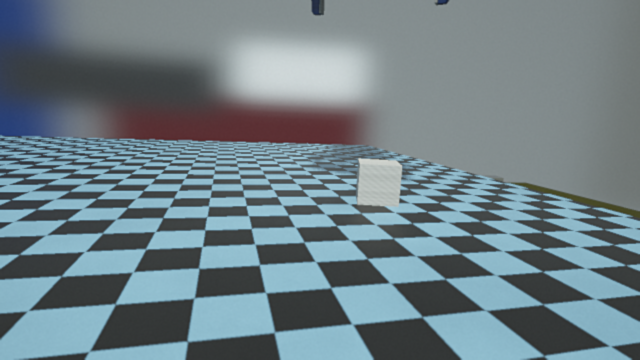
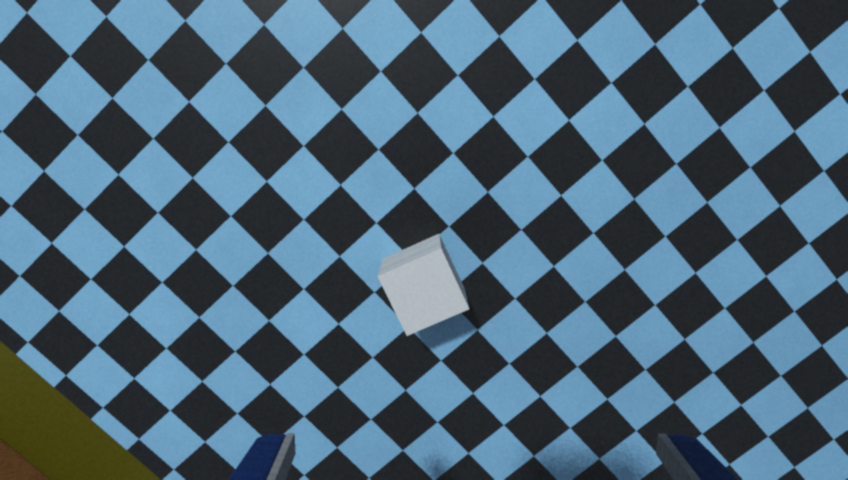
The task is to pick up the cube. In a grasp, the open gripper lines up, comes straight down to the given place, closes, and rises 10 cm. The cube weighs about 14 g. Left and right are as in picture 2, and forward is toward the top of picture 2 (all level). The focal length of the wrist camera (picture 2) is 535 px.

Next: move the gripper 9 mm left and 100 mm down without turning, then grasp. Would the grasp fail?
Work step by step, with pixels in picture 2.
Open fingertips: (333, 286) and (519, 286)
Their height above the table: 15 mm
Way in: clear.
The fingers overlap it by 10 mm from their tips.
Width at the pads: 28 mm
Once gripped, the pads press on it about 25° from head-on.
Weight: about 14 g
Center of mass: (423, 282), 1 mm horizontally from the middle of where it's gripped
The pads can hold that.
Answer: No

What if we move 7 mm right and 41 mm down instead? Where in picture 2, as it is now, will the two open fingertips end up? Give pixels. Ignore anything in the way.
(358, 353) and (618, 353)
